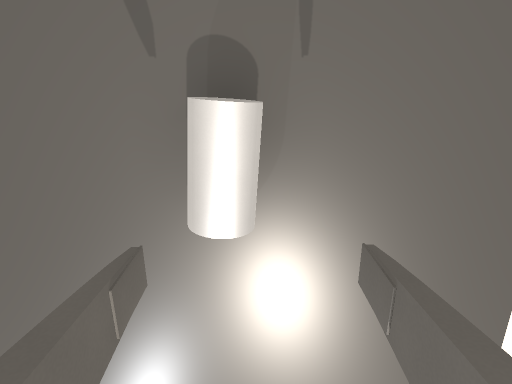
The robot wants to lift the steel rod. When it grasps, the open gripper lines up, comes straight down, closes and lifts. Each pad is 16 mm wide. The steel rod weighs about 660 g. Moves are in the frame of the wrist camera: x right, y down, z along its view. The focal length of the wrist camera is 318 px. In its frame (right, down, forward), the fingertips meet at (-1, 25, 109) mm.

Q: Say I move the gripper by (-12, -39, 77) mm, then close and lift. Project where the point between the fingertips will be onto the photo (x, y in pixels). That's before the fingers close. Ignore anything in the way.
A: (234, 168)

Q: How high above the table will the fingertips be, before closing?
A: 11 mm

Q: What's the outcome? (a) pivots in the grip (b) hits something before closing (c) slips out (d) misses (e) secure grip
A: e
